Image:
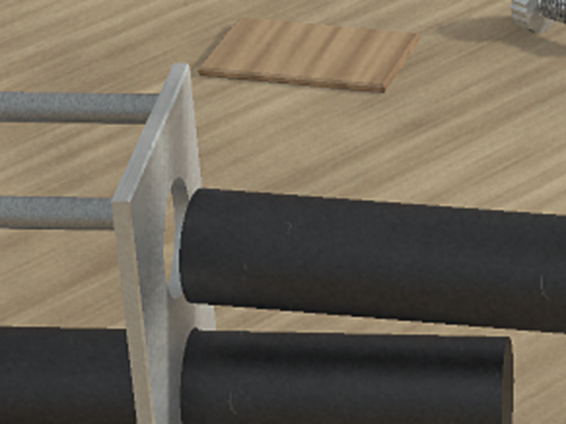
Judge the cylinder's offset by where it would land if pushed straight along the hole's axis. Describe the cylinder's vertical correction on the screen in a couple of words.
Move it up
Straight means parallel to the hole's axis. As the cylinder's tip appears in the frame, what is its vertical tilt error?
Tip tilted up
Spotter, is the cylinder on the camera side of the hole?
No
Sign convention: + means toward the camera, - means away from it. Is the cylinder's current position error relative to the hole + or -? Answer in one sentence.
The error is -.
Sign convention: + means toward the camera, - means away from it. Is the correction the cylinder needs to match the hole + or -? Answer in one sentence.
The correction is +.
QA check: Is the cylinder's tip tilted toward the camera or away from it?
The tip is tilted 4.2° away from the camera.
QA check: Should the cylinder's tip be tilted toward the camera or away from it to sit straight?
The tip should be tilted 4.2° toward the camera.
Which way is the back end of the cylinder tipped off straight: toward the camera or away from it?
The back end is tipped toward the camera.
